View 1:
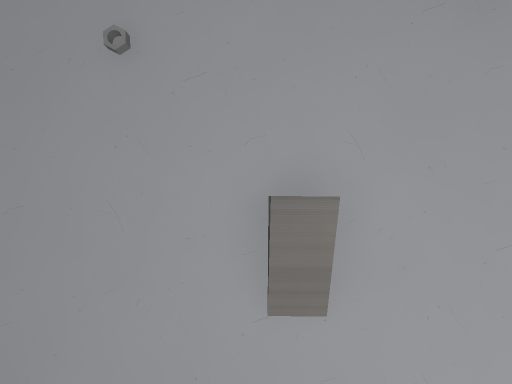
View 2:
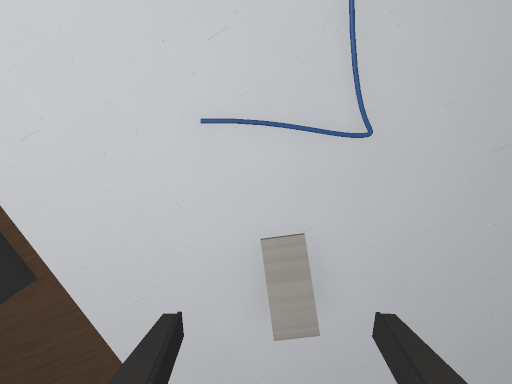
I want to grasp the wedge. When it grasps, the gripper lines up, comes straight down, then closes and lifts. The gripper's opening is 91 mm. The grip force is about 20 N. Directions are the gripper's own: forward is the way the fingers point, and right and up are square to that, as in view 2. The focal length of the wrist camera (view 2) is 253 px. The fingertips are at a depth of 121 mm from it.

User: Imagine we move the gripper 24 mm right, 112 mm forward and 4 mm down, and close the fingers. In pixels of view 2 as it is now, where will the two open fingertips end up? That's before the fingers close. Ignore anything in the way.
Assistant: (244, 232) and (344, 232)

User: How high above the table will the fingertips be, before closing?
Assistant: 14 mm

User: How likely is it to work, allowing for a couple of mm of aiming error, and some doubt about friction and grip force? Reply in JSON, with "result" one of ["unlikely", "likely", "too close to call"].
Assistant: {"result": "unlikely"}

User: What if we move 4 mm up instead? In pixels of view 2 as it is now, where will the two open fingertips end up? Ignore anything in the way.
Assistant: (182, 317) and (374, 317)

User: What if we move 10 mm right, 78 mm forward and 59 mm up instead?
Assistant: (220, 171) and (348, 171)

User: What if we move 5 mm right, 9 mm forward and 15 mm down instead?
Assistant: (199, 333) and (371, 333)
